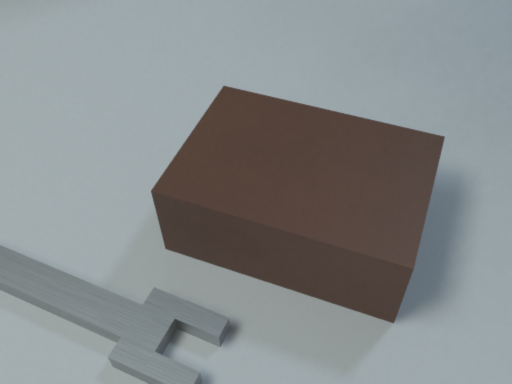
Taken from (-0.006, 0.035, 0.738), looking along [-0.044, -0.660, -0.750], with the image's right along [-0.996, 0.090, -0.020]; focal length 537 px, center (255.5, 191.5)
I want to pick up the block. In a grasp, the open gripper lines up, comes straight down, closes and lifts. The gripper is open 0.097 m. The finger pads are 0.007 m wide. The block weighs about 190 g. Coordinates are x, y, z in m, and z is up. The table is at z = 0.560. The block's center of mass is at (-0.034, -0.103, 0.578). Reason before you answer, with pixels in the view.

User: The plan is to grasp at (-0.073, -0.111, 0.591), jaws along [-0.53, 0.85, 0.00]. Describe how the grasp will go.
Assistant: Open fingertips: (318, 87) and (507, 225)
Their height above the table: 0.031 m
Way in: clear.
The fingers overlap it by 0.004 m from their tips.
They meet a corner or a slope.
That's too steep for friction to hold.
Answer: It slips out as the fingers close.
